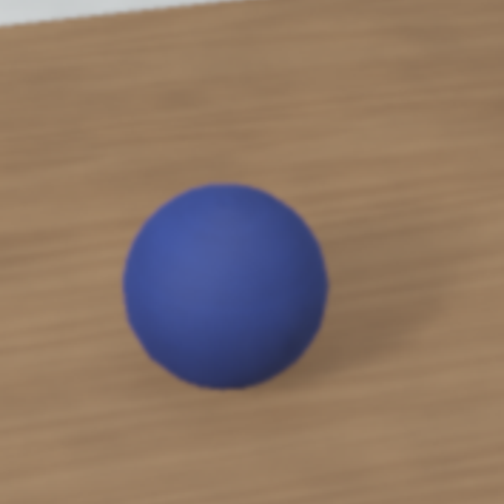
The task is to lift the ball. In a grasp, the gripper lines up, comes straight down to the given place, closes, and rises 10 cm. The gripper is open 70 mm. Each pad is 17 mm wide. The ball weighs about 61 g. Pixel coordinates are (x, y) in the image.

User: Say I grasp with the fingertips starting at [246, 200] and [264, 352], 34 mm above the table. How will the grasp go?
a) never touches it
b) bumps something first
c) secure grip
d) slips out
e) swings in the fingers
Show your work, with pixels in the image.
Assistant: Way in: clear.
The fingers overlap it by 24 mm from their tips.
Width at the pads: 55 mm
Once gripped, the pads press on it about 10° from head-on.
Weight: about 61 g
Center of mass: [225, 286], 8 mm horizontally from the middle of where it's gripped
The pads can hold that.
Answer: c
